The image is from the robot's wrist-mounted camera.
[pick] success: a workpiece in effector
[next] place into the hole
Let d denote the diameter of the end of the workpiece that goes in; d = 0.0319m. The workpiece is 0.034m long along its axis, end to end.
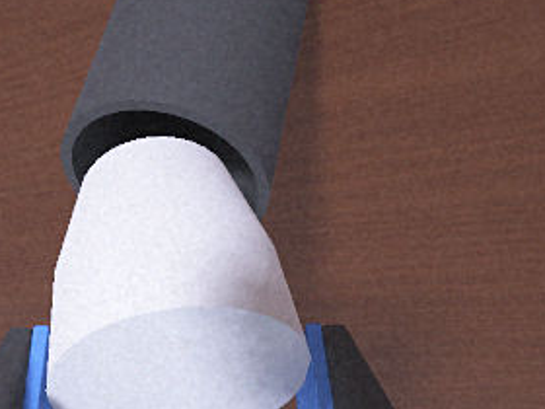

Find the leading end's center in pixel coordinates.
(157, 200)

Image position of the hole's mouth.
(164, 184)

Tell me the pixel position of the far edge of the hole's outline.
(149, 234)

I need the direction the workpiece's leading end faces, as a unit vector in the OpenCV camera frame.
[-0.13, -0.83, 0.54]

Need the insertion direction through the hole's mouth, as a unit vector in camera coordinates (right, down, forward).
[0.20, -0.89, 0.41]

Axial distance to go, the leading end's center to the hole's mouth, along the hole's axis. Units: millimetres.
8 mm

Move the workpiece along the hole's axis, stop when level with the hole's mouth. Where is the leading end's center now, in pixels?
(168, 162)

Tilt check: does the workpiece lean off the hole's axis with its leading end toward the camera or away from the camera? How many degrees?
Away, 13°

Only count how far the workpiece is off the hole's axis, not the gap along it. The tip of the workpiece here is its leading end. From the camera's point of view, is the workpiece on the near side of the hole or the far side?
The near side.

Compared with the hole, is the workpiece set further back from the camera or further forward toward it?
Further forward
